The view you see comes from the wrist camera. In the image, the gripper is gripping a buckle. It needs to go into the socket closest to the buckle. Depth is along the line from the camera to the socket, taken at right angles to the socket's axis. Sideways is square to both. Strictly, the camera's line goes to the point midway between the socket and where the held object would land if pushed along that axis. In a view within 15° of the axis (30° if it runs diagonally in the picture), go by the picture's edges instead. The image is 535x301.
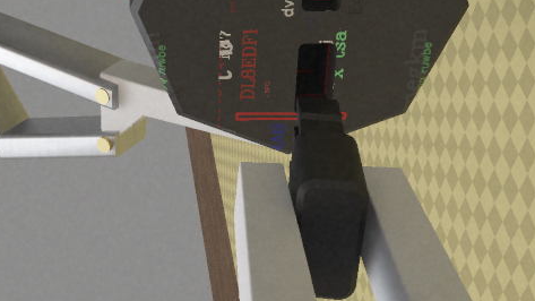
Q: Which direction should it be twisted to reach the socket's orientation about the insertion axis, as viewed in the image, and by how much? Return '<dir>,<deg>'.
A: counterclockwise,3
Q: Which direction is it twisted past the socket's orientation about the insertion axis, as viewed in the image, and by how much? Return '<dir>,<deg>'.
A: clockwise,3
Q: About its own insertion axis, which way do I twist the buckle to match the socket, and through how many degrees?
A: Counterclockwise, through 3 degrees.
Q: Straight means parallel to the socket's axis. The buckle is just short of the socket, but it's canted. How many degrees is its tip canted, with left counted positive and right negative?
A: -4°
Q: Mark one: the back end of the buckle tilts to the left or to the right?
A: left
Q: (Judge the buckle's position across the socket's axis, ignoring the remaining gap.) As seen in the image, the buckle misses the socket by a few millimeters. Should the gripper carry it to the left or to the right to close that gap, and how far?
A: To the right, 3.9 mm
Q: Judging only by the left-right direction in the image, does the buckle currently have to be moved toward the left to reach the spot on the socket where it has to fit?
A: No
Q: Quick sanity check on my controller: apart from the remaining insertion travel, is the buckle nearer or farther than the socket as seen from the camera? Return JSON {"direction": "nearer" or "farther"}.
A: {"direction": "nearer"}
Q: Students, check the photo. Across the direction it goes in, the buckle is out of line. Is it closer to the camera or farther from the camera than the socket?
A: Closer
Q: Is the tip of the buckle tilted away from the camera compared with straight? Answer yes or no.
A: yes
